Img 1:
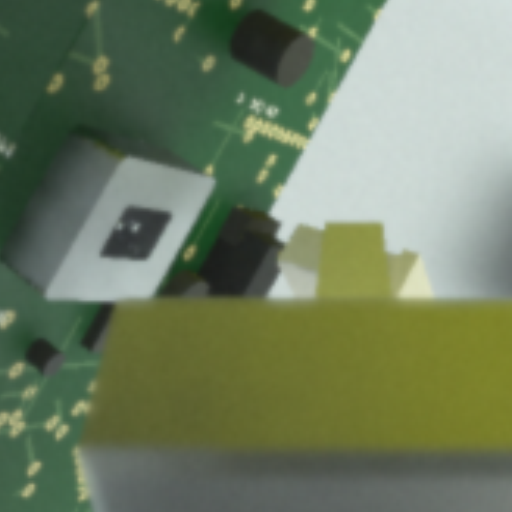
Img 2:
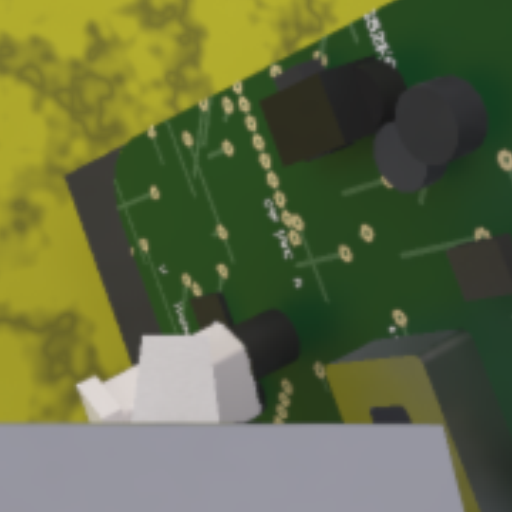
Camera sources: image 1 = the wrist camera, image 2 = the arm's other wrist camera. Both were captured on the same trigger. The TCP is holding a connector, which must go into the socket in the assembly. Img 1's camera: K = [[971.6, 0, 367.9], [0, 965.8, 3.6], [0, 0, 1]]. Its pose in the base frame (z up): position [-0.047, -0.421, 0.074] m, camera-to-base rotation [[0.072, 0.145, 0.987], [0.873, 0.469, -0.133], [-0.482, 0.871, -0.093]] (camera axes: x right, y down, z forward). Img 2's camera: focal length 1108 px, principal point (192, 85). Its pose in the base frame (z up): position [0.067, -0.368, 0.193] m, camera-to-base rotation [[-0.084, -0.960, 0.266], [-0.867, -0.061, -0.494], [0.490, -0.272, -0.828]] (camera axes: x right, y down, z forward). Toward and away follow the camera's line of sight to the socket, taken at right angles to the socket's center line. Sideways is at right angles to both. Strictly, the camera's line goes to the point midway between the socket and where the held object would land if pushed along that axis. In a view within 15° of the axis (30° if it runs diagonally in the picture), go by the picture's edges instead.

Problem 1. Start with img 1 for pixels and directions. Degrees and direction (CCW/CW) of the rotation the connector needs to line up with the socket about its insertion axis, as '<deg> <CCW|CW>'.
30 CCW
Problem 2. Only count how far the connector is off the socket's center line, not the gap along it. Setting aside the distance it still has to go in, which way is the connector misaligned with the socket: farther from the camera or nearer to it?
Farther
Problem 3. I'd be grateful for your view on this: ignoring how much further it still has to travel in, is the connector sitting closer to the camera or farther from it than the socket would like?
farther
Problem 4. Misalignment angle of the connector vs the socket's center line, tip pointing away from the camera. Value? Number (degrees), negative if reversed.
8
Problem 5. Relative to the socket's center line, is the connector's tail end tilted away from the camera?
No
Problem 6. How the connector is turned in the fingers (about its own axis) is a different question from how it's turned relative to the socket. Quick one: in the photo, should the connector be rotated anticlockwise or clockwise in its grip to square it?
It should be rotated clockwise in its grip.
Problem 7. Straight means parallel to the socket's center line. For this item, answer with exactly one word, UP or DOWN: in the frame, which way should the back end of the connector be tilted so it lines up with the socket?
DOWN
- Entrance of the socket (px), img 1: (137, 233)
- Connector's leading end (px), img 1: (296, 261)
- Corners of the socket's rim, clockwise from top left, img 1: (127, 204), (175, 212), (147, 261), (96, 257)
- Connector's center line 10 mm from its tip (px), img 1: (370, 287)
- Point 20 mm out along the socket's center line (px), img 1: (278, 334)
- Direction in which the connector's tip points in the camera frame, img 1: [-0.86, -0.16, 0.48]
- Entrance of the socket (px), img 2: (402, 451)
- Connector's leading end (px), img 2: (240, 366)
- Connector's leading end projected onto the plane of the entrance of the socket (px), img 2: (328, 323)
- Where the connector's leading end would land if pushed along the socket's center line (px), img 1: (219, 210)
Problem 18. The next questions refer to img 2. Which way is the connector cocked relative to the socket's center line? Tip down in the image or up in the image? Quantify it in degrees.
2° up
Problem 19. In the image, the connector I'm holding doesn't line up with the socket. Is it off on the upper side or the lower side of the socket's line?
upper
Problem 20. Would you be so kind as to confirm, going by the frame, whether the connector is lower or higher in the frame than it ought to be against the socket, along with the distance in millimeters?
Higher, 14.8 mm
